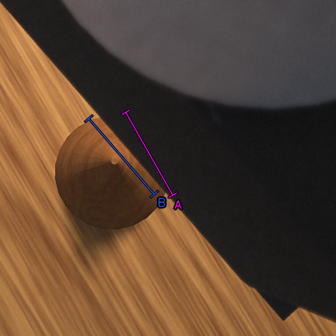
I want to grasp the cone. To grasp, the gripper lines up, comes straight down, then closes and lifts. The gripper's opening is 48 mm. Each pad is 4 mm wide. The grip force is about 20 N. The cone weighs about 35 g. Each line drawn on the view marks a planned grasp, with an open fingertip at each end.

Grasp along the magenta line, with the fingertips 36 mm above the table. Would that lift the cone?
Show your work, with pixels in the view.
Open fingertips: [125, 112] and [172, 195]
Way in: clear.
Between the pads: nothing. They close 6 mm to the side of it.
Answer: No.
